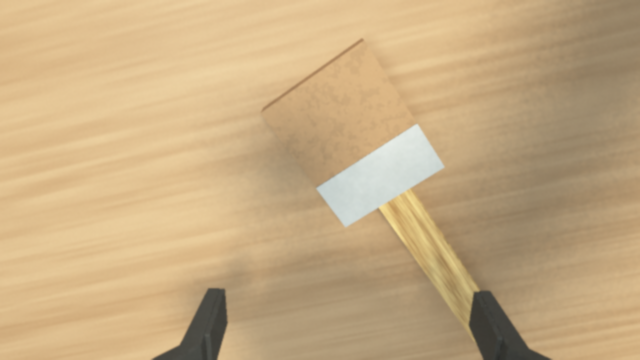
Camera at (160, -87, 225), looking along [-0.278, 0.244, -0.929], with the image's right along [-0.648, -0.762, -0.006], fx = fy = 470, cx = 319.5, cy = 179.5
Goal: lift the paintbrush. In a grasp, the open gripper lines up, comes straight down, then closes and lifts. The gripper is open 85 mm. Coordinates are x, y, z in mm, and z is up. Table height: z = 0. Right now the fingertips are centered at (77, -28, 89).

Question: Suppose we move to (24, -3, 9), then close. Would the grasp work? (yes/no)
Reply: no

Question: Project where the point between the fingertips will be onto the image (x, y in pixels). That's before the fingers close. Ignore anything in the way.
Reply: (366, 301)

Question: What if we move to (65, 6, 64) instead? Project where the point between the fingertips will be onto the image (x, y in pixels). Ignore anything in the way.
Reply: (300, 331)

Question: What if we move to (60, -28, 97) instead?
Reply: (380, 351)

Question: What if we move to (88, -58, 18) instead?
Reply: (375, 162)

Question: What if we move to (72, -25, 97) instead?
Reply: (353, 334)

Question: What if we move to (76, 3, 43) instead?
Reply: (291, 282)

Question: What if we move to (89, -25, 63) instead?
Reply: (320, 250)
